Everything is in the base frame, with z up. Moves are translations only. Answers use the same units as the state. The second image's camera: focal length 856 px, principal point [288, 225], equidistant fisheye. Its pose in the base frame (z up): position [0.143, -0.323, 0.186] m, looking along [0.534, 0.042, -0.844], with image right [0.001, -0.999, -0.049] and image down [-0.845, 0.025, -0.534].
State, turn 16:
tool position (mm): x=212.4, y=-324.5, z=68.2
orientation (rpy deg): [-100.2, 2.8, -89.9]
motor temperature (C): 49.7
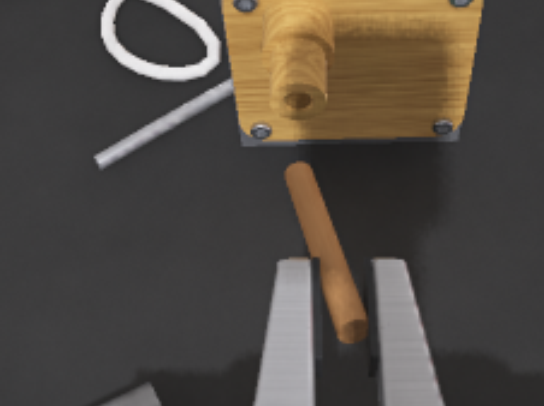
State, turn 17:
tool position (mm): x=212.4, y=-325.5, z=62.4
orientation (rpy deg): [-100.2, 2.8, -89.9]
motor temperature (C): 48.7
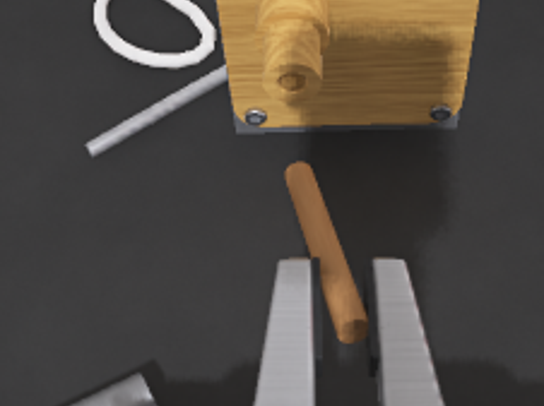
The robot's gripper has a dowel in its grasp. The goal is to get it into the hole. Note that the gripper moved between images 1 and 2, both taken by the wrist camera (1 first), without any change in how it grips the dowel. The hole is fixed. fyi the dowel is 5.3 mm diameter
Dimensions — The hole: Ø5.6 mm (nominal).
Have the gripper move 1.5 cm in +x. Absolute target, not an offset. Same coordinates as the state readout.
x=227.4, y=-325.5, z=62.4
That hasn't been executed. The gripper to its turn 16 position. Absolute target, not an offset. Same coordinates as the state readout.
x=212.4, y=-324.5, z=68.2
